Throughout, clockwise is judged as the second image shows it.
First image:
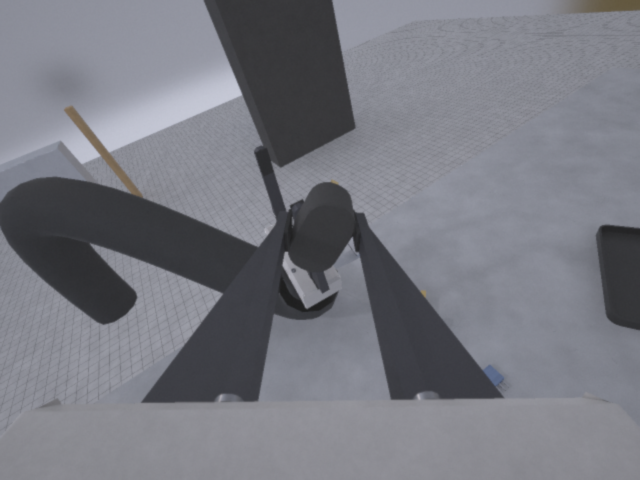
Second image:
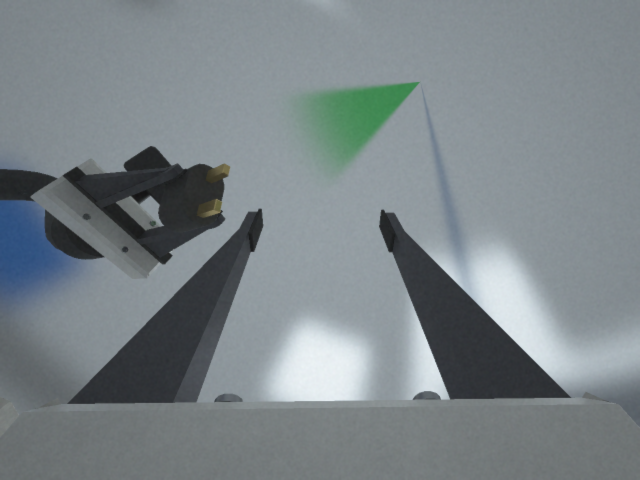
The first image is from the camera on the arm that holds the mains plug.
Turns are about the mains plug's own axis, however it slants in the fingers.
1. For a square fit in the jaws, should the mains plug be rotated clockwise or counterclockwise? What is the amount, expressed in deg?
clockwise, 27°
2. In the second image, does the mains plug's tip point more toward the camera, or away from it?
toward
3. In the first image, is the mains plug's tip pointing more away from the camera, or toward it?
away
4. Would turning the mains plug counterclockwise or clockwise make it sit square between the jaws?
clockwise
